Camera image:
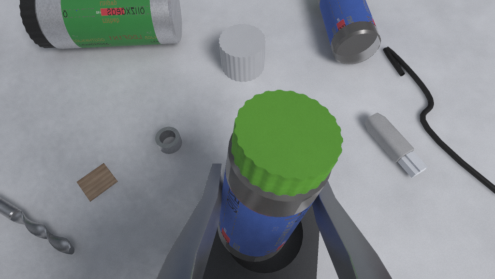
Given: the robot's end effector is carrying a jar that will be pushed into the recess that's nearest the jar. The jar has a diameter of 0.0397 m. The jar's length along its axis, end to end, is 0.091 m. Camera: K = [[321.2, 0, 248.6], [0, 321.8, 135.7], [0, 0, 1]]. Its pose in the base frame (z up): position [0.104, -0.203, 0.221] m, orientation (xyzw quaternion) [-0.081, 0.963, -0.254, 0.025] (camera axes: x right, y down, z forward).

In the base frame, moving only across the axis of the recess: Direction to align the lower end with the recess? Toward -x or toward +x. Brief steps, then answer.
Move to the right ≈ 6.7 mm, along [-0.99, -0.17, 0.00]
Move toward the bottom of the picture ≈ -0.3 mm, along [-0.17, 0.99, 0.00]
x: 6.7 × -0.99 + -0.3 × -0.17 = -6.6 mm
=> -x
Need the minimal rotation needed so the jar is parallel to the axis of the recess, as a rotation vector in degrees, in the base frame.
[-8, 7, 0]
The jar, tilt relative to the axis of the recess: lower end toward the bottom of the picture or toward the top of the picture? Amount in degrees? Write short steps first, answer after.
Lower end at (252, 226)
50 mm back along its center line: (267, 185)
If it were straight, that would be at (252, 197)
The difference has a component of 12.2 px toward the top of the picture
At about 2.18 px/mm, that's 12.2 / 2.18 = 5.6 mm
Its tail end leans asin(5.6 / 50) = 6° that way, so its lower end points toward the bottom of the picture
=> down, 6°
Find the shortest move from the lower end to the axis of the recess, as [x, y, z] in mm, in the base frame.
[-6.6, -1.4, 0.0]
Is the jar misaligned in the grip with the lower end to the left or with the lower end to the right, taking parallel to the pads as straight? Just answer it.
left
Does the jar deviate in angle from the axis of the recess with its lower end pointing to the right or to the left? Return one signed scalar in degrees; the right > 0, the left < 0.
-8
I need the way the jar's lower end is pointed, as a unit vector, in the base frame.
[0.12, 0.13, -0.98]
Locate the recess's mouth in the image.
(263, 230)
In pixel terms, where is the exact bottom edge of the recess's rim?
(264, 273)
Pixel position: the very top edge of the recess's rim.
(262, 193)
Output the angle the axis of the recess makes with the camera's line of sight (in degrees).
13°
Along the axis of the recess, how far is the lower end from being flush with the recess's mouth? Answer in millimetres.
Hard to tell from nearly end-on: about 3 to 24 mm. A look from the side would settle it.
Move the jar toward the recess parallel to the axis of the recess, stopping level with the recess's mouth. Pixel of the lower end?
(252, 231)
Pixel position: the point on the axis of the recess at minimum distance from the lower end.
(264, 225)
